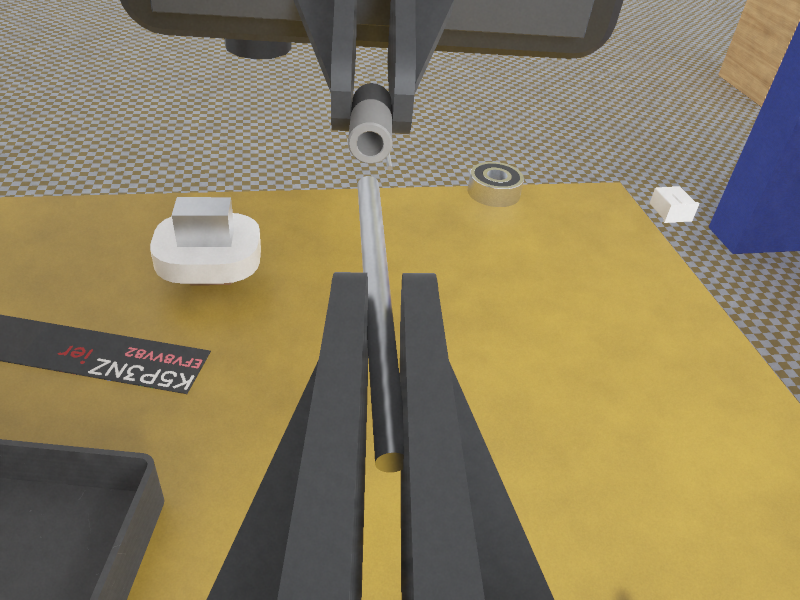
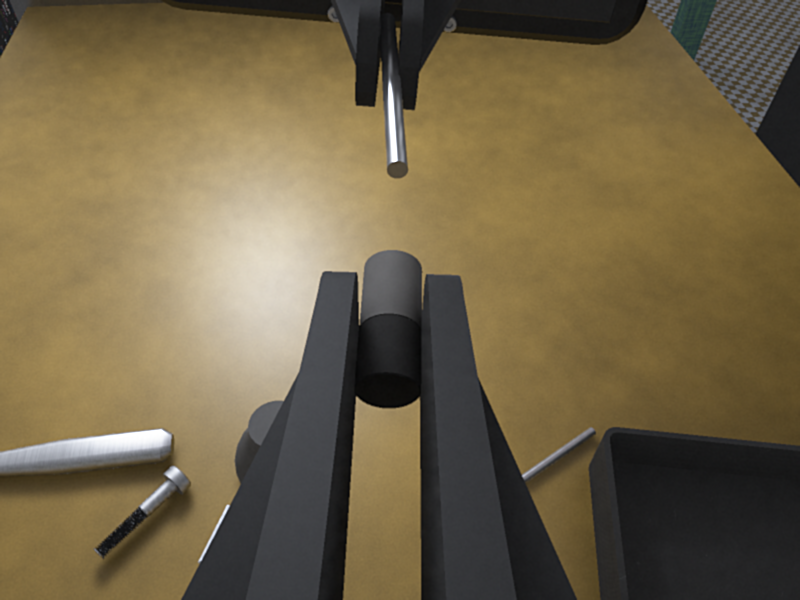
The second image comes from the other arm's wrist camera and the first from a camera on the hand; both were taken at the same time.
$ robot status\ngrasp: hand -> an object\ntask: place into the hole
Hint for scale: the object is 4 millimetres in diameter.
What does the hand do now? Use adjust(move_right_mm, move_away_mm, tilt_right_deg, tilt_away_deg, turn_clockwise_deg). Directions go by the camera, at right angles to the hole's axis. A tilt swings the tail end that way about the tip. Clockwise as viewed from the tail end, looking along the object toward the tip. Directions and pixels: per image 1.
adjust(0.0, 2.2, -4, -3, 0)
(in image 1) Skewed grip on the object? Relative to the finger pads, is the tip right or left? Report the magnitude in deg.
4.1 degrees left
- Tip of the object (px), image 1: (368, 185)
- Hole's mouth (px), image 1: (370, 144)
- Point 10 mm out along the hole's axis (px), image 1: (369, 165)
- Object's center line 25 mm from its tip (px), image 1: (375, 268)
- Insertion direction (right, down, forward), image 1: [-0.02, -0.61, 0.79]
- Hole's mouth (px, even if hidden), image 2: (393, 268)
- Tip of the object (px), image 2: (397, 169)
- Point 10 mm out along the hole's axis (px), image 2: (395, 226)
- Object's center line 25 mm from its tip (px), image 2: (392, 99)
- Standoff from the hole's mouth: 22.7 mm
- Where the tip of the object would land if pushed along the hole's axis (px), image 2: (393, 259)
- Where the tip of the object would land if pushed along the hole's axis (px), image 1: (370, 134)
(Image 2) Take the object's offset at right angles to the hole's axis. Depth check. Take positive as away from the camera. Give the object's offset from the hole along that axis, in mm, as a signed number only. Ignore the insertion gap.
-2.2
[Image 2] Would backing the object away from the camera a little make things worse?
No
